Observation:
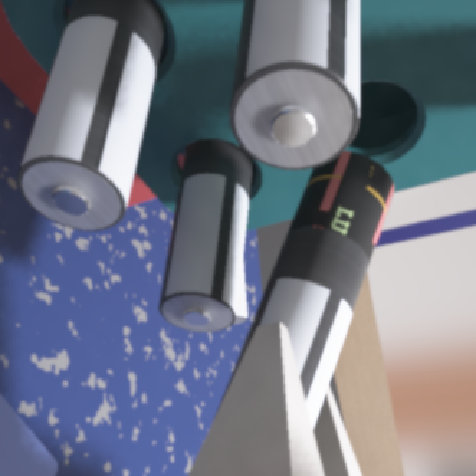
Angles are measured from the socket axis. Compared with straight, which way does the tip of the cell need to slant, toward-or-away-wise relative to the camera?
Away from the camera
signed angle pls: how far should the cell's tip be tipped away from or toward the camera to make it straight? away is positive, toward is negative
+4°
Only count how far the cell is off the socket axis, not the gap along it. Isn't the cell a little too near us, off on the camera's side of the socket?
Yes
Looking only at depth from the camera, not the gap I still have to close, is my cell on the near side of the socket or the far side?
It's on the near side.
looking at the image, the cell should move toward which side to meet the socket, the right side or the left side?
the right side
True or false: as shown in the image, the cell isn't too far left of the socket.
False
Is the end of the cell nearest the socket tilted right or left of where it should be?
right
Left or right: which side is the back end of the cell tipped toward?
Left
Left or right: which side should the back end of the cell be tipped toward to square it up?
Right
